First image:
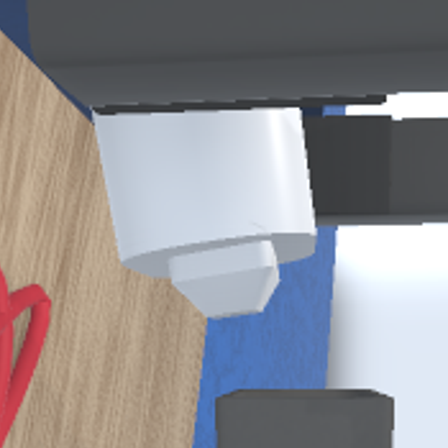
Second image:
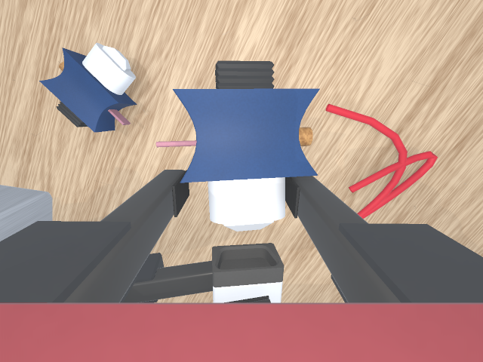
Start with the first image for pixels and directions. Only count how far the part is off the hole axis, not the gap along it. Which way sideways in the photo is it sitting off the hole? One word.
left

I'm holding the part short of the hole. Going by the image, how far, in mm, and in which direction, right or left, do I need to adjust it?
8.3 mm, right

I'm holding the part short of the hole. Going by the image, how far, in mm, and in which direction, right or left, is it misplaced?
8.3 mm, left

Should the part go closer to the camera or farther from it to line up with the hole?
Closer

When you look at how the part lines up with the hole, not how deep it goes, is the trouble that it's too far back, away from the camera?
Yes

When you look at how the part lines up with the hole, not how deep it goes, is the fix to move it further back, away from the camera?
No

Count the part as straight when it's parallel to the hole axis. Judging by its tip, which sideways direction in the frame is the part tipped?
Right

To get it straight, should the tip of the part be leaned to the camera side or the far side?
Lean it 1.6° to the camera side.

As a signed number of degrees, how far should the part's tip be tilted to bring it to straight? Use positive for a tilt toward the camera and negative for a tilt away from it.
+1.6°
